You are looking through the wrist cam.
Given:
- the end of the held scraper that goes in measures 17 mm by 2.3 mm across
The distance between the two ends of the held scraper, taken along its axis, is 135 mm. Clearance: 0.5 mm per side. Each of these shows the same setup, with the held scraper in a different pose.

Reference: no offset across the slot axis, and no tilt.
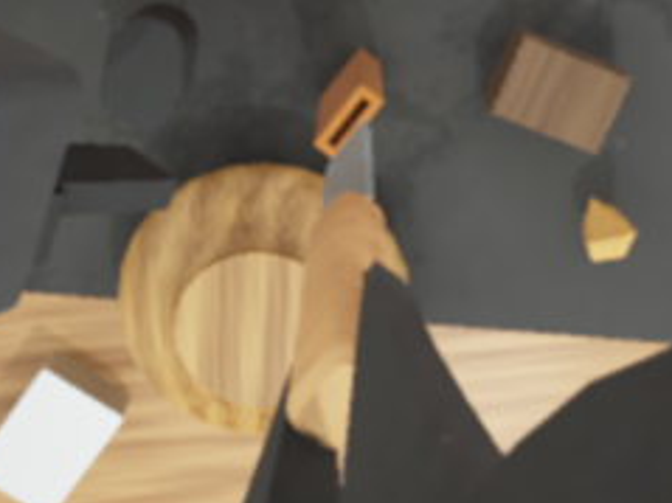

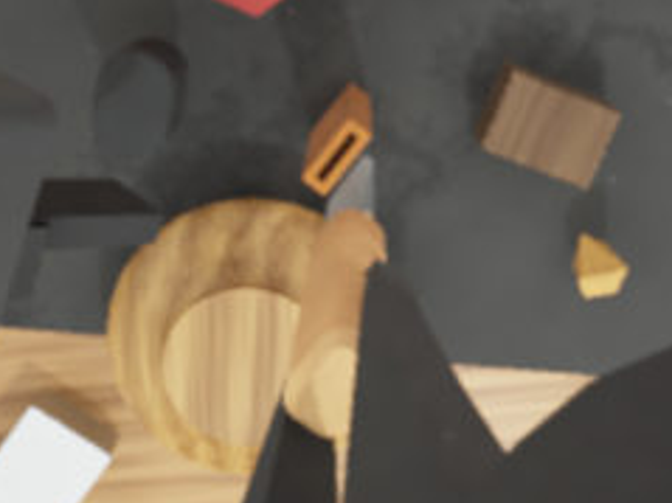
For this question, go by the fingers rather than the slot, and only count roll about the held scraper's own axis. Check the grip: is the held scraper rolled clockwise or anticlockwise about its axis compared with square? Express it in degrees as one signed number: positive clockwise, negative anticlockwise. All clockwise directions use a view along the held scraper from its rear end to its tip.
-0.1
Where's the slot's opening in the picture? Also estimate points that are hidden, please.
[336, 157]
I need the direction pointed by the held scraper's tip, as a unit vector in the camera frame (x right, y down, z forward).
[0.00, -0.12, 0.99]
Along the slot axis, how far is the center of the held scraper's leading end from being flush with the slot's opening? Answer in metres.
Can't tell exactly at this size: about 0.013 to 0.044 m. A closer look would settle it.

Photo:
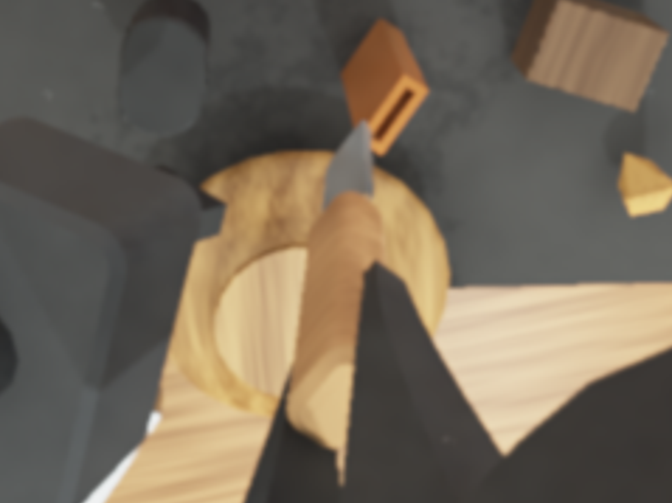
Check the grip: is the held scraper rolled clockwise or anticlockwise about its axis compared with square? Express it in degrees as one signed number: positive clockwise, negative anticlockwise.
0.0
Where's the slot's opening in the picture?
[392, 115]
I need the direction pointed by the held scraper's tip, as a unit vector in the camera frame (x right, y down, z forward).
[-0.01, -0.21, 0.98]
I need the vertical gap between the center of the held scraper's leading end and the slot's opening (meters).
0.001 m

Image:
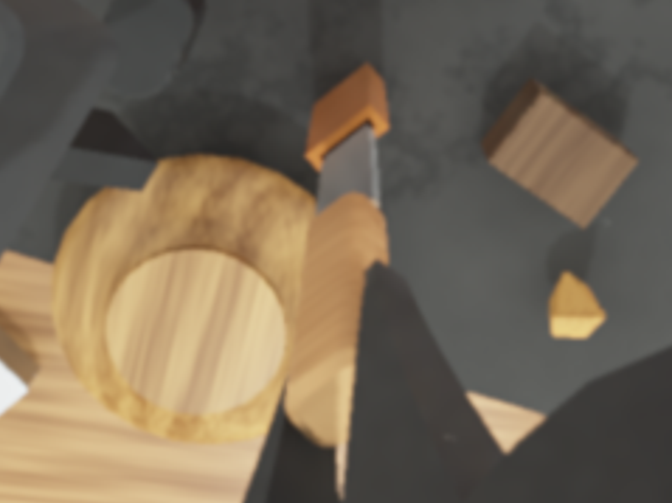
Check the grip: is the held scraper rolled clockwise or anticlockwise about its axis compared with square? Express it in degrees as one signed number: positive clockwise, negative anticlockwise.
13.6
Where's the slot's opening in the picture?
[347, 141]
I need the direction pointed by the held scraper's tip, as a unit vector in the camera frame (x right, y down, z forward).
[-0.01, -0.21, 0.98]
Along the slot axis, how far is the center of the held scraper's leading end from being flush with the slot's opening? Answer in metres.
Can't tell exactly at this size: about 0.000 to 0.025 m. A closer look would settle it.

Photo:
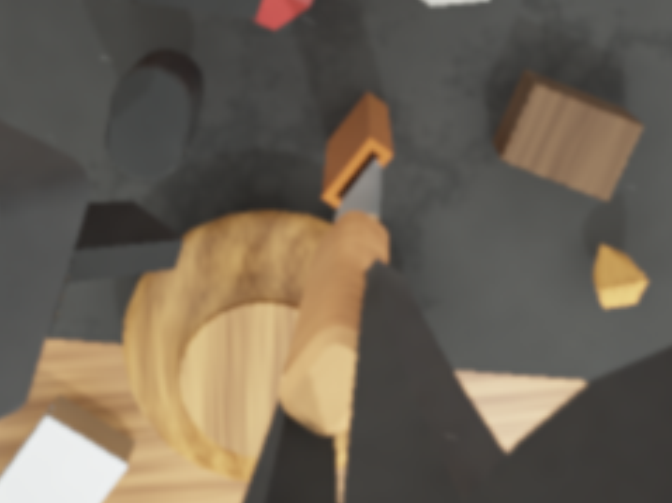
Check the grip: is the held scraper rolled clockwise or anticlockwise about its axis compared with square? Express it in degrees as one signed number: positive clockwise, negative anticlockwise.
-0.2
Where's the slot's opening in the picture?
[357, 176]
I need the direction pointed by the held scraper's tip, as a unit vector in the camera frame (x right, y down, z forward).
[0.02, -0.10, 0.99]
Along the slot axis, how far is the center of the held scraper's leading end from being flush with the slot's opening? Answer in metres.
Can't tell exactly at this size: about 0.008 to 0.038 m. A closer look would settle it.

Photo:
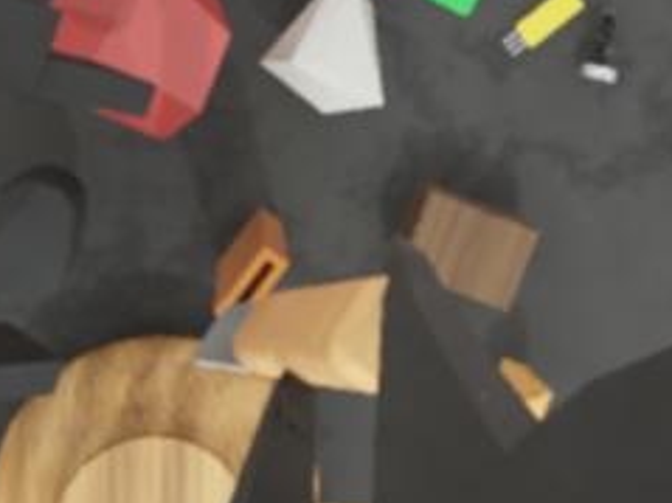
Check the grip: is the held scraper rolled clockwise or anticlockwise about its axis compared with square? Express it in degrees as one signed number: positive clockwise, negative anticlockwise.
0.0
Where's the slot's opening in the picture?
[251, 288]
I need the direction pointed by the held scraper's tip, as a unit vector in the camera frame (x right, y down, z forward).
[-0.34, 0.25, 0.91]
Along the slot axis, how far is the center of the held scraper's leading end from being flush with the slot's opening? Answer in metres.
Can't tell exactly at this size: about 0.002 to 0.032 m. A closer look would settle it.

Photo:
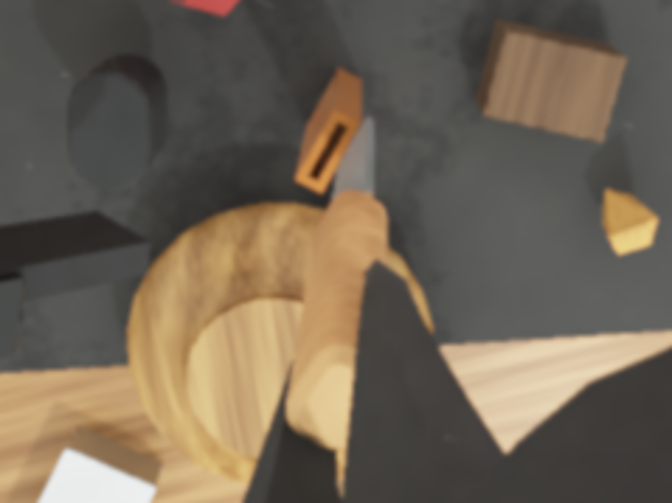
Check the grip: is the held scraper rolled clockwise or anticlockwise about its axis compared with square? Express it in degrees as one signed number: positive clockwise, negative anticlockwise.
-7.8
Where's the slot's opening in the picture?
[327, 151]
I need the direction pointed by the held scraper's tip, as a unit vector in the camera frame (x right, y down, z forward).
[0.01, -0.21, 0.98]
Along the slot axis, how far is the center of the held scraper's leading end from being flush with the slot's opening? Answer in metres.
Can't tell exactly at this size: about 0.000 to 0.025 m. A closer look would settle it.

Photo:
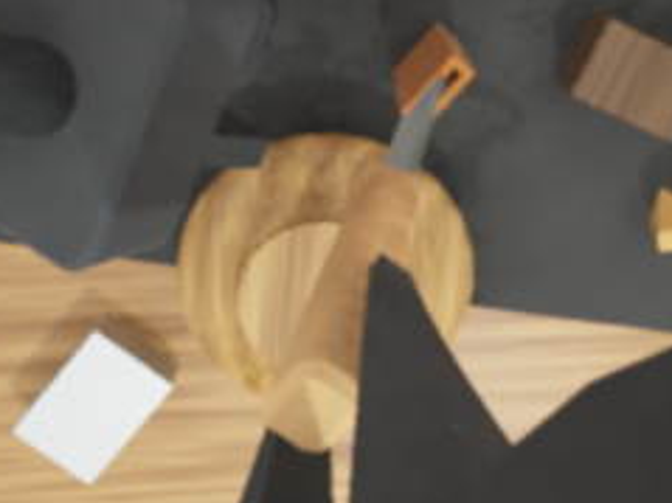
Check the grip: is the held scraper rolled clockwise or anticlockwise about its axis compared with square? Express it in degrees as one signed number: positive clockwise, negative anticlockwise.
0.5
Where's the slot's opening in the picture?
[437, 93]
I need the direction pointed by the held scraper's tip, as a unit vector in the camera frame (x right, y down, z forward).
[0.18, -0.32, 0.93]
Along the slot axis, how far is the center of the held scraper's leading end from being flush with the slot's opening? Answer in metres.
Can't tell exactly from nearly end-on: about 0.014 to 0.044 m. A look from the side would settle it.
